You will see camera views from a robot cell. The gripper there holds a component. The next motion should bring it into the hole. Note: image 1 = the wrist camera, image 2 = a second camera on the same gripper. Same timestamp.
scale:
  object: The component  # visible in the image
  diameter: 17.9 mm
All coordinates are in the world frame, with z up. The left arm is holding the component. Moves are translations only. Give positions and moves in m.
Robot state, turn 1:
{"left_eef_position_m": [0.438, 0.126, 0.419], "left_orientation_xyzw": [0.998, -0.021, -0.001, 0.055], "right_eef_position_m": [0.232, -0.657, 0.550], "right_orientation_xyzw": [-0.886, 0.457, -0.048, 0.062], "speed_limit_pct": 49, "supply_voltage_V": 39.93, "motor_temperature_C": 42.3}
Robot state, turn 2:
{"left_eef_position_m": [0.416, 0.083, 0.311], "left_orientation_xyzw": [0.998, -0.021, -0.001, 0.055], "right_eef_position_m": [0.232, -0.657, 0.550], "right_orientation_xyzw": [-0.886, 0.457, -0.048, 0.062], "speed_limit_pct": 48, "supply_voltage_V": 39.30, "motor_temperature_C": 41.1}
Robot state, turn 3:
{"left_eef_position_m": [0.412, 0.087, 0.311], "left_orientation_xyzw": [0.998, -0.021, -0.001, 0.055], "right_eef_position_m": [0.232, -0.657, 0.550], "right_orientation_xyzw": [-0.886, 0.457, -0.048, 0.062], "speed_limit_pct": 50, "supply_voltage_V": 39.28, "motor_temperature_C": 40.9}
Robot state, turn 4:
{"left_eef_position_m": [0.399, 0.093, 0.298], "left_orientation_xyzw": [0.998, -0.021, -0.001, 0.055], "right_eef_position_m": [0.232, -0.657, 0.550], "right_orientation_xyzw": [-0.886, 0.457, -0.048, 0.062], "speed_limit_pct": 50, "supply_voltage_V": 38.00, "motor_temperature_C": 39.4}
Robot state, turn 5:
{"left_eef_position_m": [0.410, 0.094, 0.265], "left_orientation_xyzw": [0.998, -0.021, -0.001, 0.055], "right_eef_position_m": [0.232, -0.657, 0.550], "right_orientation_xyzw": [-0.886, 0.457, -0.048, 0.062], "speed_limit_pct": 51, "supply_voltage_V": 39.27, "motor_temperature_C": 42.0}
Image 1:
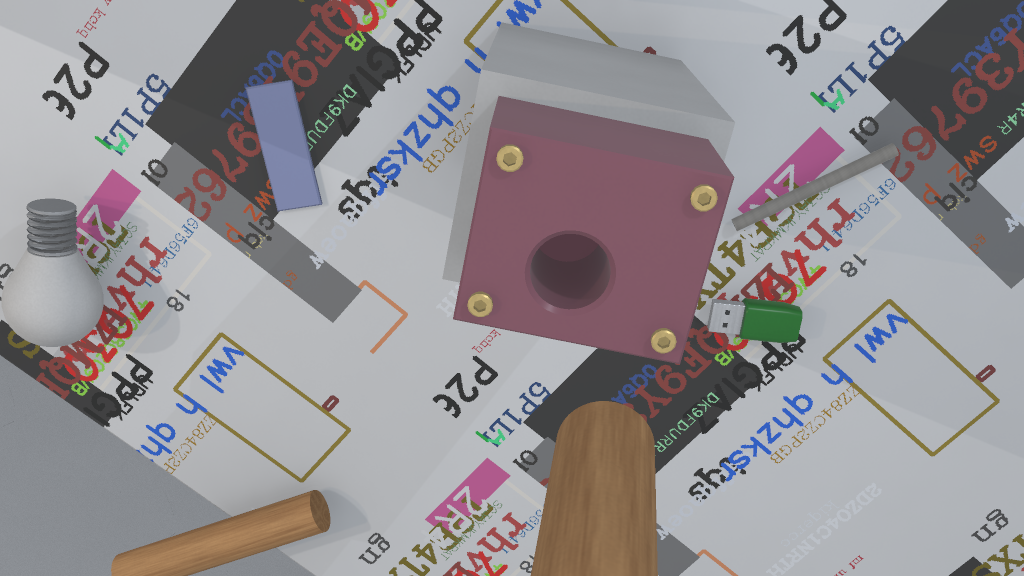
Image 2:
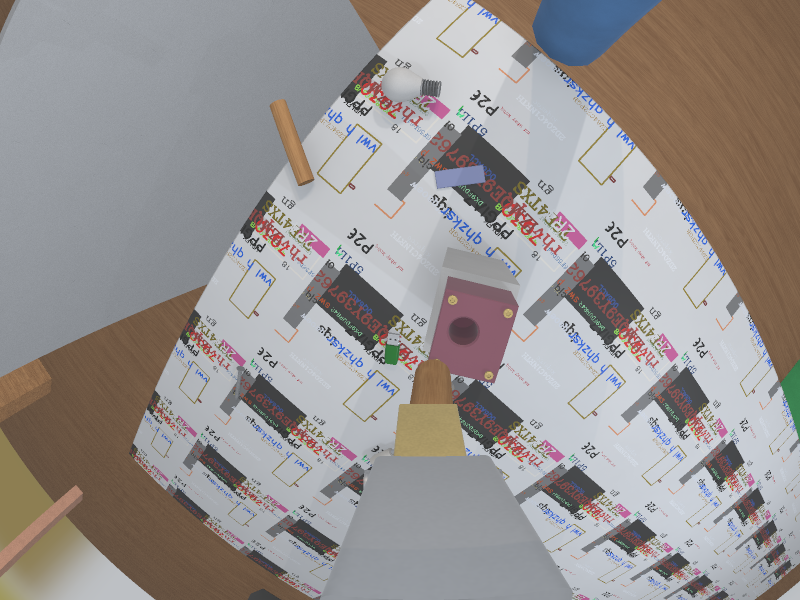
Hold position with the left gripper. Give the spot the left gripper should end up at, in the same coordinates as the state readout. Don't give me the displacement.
[0.410, 0.094, 0.265]
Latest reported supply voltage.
39.27 V
